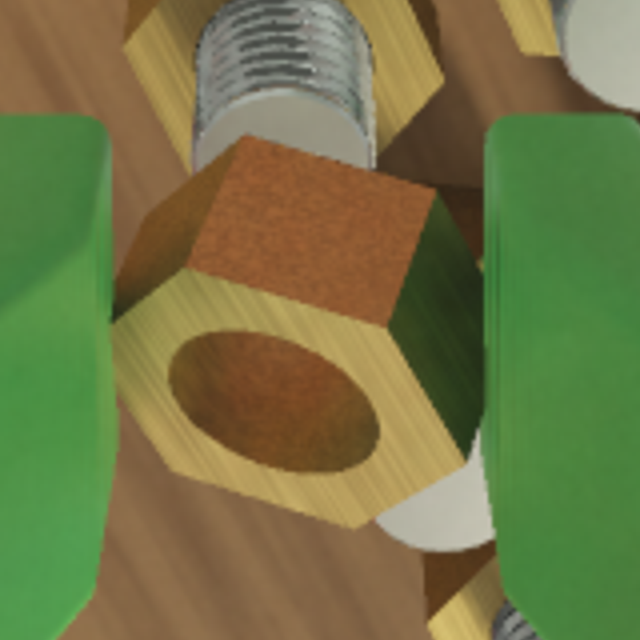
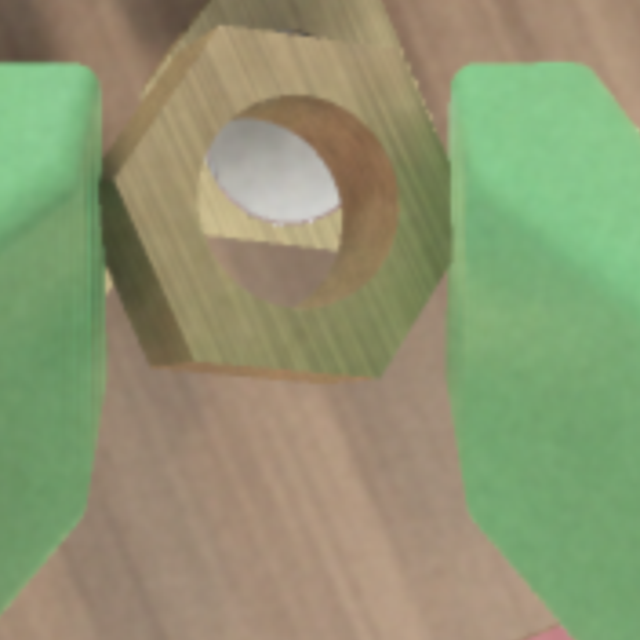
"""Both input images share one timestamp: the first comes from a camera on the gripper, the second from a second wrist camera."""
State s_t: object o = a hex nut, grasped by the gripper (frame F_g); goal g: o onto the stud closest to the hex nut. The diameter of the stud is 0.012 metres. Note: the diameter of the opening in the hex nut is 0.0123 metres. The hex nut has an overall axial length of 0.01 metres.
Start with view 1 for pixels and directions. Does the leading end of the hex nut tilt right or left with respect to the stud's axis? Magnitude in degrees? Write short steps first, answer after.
Leading end at (327, 265)
10 mm back along its center line: (274, 401)
If it were straight, that would be at (329, 370)
The difference has a component of 56.0 px left
At about 18.31 px/mm, that's 56.0 / 18.31 = 3.1 mm
Its rear end leans asin(3.1 / 10) = 18° that way, so its leading end points right
Final answer: right, 18 degrees
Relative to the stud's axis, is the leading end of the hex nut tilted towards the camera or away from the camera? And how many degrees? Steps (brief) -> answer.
Leading end at (327, 265)
10 mm back along its center line: (274, 401)
If it were straight, that would be at (329, 370)
The difference has a component of 40.1 px away from the camera
At about 14.84 px/mm, that's 40.1 / 14.84 = 2.7 mm
Its rear end leans asin(2.7 / 10) = 16° that way, so its leading end points towards the camera
Final answer: towards, 16 degrees
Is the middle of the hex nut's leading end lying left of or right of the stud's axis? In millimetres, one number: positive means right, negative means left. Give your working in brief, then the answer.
Leading end at (327, 265), stud at (283, 169)
Gap along the axis ≈ 14.4 mm
Pushed straight on, it lands at (324, 135)
Its miss has a component of 41.9 px right
Scale that way ≈ 15.81 px/mm
Offset = 41.9 / 15.81 = 2.7 mm
Final answer: +2.7
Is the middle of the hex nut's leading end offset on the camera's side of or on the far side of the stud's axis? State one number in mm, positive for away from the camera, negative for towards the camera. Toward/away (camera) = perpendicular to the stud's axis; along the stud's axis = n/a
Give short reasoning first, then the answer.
Leading end at (327, 265), stud at (283, 169)
Gap along the axis ≈ 14.4 mm
Pushed straight on, it lands at (324, 135)
Its miss has a component of 33.8 px towards the camera
Scale that way ≈ 13.48 px/mm
Offset = 33.8 / 13.48 = 2.5 mm
Final answer: -2.5
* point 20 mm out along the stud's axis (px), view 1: (281, 359)
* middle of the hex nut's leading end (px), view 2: (248, 218)
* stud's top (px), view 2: (289, 141)
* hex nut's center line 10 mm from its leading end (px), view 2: (298, 200)
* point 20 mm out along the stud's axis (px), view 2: (291, 193)
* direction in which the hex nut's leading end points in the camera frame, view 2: [-0.29, 0.23, 0.93]
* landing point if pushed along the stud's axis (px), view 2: (250, 178)
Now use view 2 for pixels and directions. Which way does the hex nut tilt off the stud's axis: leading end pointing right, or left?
left
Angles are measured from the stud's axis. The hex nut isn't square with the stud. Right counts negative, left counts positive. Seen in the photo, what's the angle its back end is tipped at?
-18°
